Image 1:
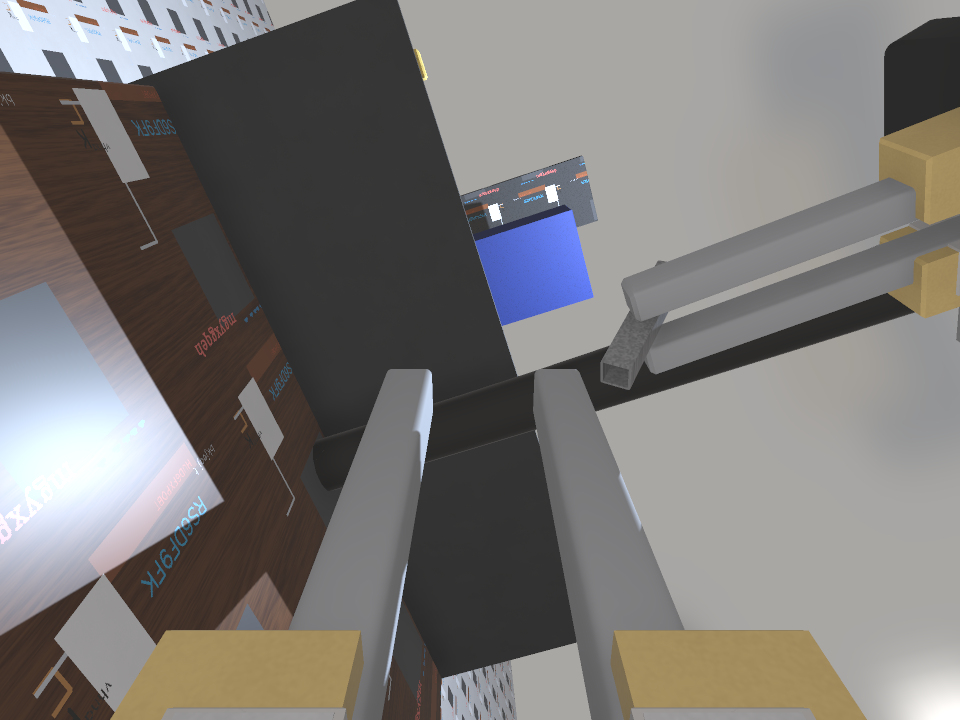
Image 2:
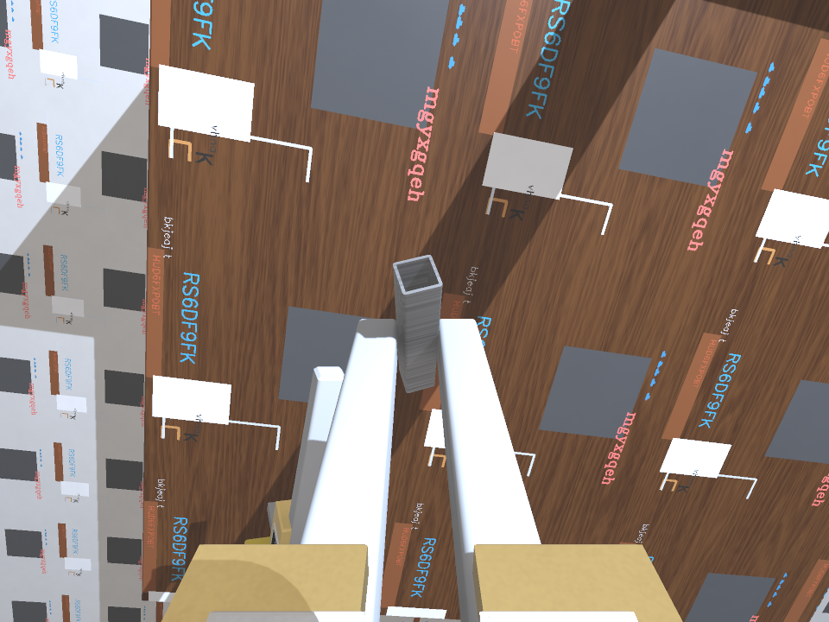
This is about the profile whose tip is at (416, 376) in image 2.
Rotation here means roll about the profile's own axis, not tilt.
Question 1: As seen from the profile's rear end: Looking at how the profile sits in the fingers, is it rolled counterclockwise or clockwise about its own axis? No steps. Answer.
Counterclockwise
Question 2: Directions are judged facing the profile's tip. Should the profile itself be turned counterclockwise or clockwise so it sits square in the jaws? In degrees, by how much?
Counterclockwise, 17 degrees
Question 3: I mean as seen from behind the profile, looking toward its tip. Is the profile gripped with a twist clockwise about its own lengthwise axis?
No
